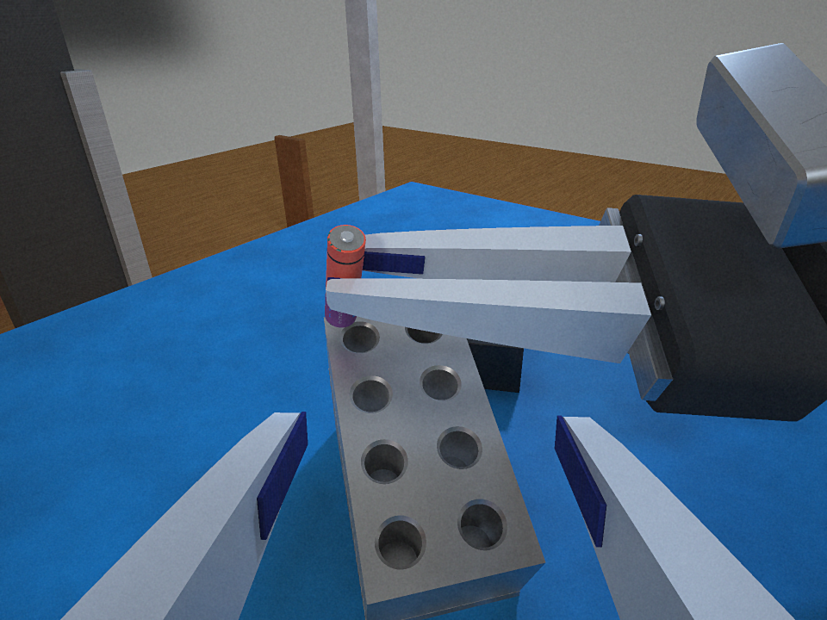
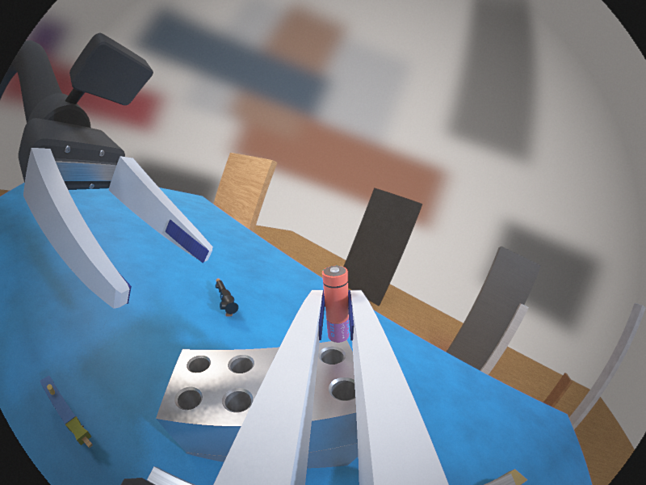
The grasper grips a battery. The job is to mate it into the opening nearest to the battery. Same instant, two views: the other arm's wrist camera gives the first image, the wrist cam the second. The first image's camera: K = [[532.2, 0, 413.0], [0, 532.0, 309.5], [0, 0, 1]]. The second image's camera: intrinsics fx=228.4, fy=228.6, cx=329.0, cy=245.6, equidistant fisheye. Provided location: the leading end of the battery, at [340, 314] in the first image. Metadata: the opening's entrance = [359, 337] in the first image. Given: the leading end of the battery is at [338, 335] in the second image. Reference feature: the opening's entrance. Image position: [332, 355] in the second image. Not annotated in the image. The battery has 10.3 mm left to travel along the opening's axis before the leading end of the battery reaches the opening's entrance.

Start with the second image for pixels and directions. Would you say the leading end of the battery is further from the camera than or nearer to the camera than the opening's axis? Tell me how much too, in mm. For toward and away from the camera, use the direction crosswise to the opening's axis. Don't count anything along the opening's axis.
8.8 mm further

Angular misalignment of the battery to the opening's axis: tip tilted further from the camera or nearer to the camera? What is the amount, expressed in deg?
5 degrees further

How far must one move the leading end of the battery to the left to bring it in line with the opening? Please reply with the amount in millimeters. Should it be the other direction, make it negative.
4.0

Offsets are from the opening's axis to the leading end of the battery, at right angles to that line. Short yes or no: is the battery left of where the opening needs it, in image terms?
No

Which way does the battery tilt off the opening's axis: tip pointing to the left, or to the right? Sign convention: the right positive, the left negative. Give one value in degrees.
3
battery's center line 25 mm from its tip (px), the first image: [343, 279]
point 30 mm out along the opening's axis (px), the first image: [358, 293]
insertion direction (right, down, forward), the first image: [-0.06, 0.64, 0.77]
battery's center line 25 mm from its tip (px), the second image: [336, 306]
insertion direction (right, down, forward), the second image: [0.00, 0.96, 0.27]
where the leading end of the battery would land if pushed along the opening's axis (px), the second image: [338, 346]
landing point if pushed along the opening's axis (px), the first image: [341, 328]

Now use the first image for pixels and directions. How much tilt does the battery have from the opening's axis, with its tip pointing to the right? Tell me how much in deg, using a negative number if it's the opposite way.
-5

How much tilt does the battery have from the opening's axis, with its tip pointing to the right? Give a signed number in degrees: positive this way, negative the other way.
-5
